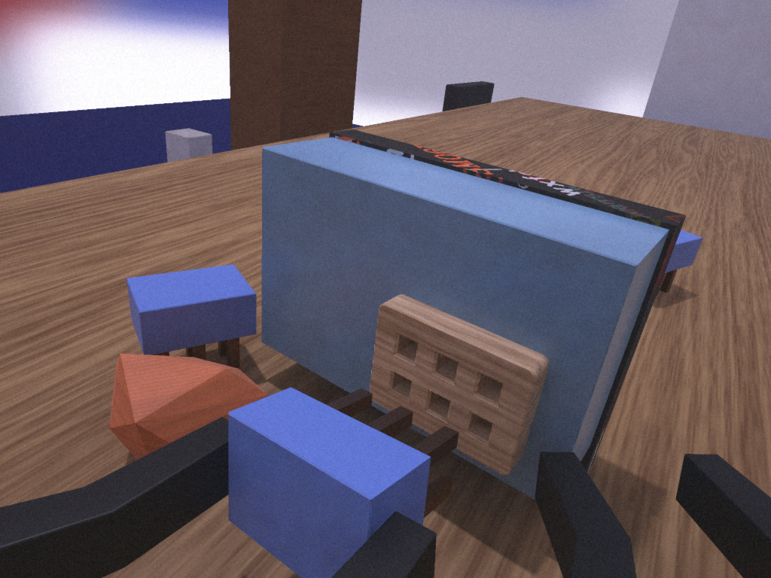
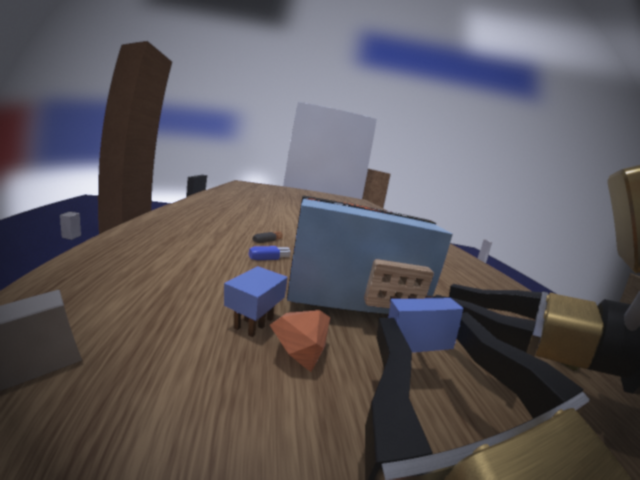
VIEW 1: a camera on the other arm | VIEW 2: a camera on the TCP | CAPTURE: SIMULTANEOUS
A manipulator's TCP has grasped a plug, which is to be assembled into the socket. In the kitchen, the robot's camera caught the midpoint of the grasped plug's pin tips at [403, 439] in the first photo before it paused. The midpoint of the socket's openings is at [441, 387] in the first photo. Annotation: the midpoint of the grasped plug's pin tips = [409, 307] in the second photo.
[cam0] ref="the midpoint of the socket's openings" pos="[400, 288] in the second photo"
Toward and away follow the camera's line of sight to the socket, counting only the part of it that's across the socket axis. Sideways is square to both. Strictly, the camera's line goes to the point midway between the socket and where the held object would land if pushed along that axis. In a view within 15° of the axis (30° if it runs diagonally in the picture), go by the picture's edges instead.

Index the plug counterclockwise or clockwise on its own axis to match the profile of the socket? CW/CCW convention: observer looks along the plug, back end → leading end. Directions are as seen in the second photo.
Clockwise
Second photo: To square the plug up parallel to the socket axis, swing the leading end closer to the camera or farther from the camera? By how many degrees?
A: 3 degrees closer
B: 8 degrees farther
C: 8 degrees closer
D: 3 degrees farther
C
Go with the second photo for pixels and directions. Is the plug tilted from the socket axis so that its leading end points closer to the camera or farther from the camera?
Farther
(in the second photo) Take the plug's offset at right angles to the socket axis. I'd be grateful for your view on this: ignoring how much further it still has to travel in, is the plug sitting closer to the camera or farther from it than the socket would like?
farther
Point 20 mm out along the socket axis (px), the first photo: [395, 426]
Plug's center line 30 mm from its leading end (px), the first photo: [308, 499]
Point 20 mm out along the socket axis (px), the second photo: [410, 302]
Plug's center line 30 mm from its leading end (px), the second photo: [425, 327]
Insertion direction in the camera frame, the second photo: [-0.02, -0.28, 0.96]
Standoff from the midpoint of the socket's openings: 18.0 mm
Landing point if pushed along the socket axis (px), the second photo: [400, 294]
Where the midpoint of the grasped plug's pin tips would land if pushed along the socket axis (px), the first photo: [443, 403]
